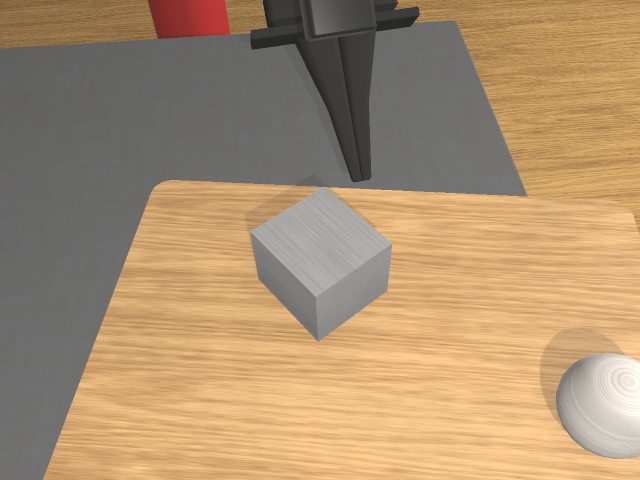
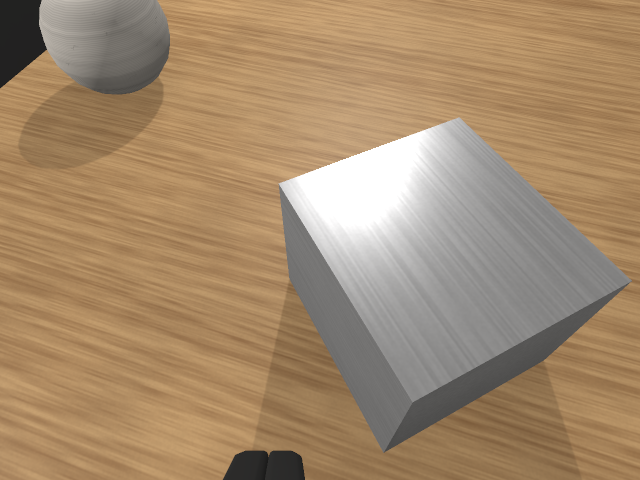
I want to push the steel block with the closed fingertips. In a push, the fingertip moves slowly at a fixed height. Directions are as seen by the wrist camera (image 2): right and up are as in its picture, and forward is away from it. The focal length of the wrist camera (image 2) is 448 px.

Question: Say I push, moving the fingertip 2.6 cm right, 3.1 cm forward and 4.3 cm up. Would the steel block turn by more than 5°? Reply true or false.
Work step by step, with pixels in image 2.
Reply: The push goes from (268, 459) to (384, 236).
In image 2, it goes mostly up.
The center of mass is at (422, 279). Projected to the push's height, it's at (433, 250).
The push's line passes left of the center of mass.
Pushing up, left of the center of mass, turns it clockwise.
Answer: true

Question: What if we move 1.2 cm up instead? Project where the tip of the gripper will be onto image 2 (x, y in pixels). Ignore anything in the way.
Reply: (268, 399)
